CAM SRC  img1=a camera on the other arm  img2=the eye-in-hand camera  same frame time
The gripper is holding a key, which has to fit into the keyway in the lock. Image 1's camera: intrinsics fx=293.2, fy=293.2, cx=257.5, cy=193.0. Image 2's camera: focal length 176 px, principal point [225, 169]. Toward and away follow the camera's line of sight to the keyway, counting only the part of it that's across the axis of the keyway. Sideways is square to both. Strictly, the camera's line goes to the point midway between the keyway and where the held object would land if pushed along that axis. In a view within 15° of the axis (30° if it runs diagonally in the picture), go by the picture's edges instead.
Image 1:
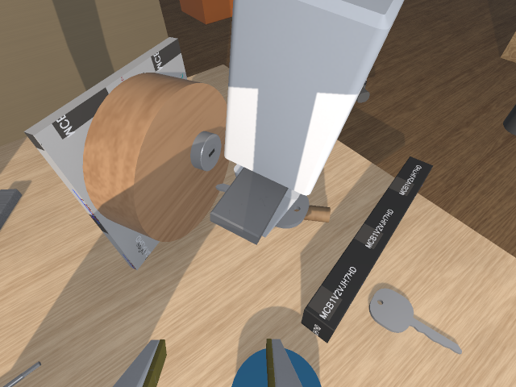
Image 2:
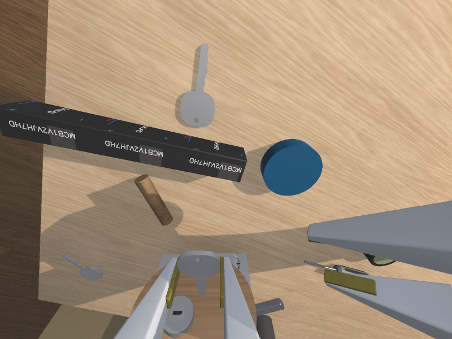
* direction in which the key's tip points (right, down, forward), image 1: [-0.89, -0.26, 0.38]
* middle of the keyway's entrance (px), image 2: [177, 312]
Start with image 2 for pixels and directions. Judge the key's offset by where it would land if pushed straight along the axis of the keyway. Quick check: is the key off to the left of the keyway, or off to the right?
It's off to the right.
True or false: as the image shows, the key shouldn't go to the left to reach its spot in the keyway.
False
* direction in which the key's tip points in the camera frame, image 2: [-0.02, 0.83, 0.56]
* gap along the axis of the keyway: 1.55 cm
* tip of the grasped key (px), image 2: [203, 294]
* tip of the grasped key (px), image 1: [216, 186]
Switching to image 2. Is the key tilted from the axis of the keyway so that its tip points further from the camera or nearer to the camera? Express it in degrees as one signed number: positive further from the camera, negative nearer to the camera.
5
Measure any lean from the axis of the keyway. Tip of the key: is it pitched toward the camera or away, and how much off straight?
Away, 5°
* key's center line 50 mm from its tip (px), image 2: [198, 261]
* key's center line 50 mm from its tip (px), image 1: [289, 208]
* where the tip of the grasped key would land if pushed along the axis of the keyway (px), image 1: [196, 179]
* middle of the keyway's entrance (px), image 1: [211, 152]
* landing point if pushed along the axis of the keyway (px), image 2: [204, 304]
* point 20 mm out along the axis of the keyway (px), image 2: [173, 300]
